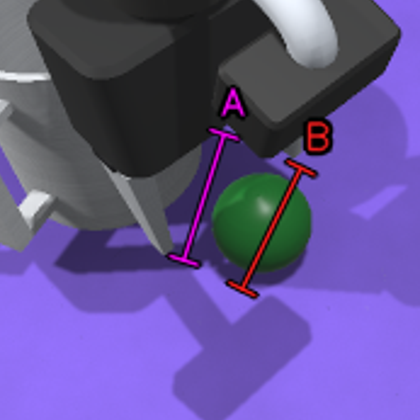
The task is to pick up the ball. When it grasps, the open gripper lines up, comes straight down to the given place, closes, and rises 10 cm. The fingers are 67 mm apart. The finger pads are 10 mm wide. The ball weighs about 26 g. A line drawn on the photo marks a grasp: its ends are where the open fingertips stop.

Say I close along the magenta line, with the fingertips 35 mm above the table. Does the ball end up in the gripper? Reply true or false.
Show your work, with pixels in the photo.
Open fingertips: (183, 260) and (224, 134)
Way in: clear.
Between the pads: nothing. They close 2 mm to the side of it.
Answer: false
